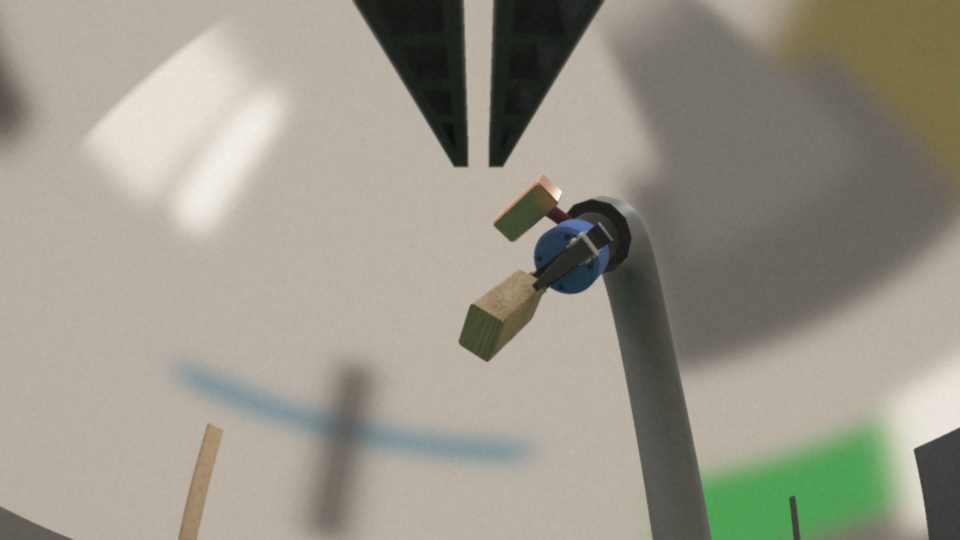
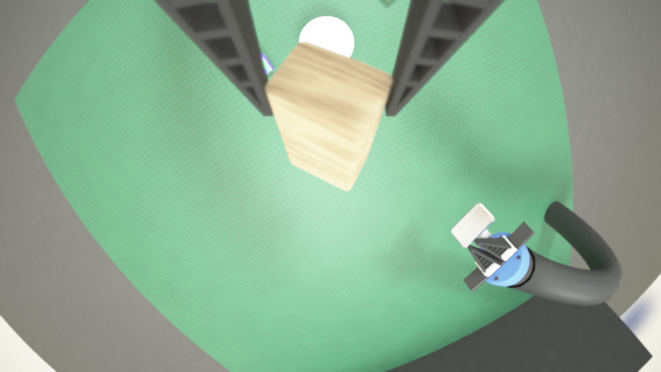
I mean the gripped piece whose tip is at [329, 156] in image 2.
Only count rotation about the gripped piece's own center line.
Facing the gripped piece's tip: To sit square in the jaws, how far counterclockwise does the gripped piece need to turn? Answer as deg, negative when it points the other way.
-27
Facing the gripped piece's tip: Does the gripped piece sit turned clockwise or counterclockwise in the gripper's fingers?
Counterclockwise
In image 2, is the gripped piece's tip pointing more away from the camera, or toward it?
Away
